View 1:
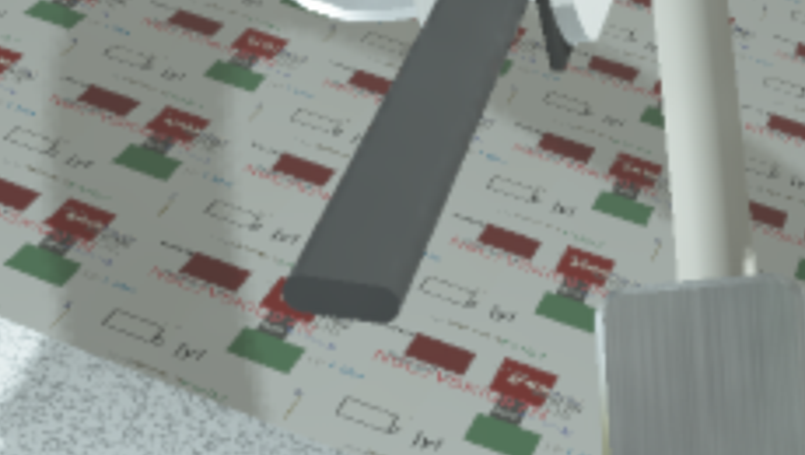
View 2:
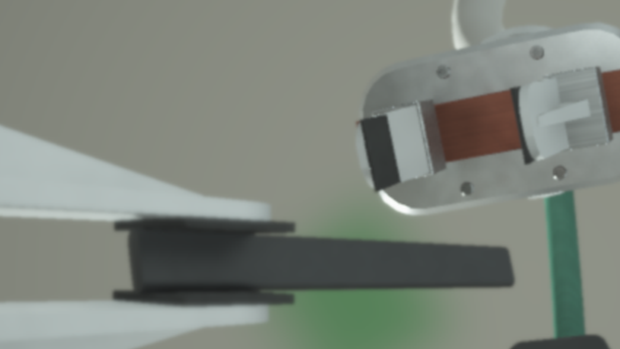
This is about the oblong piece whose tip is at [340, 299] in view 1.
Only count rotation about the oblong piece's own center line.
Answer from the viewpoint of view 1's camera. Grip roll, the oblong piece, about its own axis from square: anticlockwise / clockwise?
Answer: Clockwise

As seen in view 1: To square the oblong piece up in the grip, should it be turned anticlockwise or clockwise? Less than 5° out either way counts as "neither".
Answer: Anticlockwise

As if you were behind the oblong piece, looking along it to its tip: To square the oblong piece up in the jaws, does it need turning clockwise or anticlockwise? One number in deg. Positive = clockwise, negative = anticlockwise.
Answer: 15

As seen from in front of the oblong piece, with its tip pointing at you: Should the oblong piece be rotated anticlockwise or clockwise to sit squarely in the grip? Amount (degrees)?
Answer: 15° anticlockwise

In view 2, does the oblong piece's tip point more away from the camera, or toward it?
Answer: Away
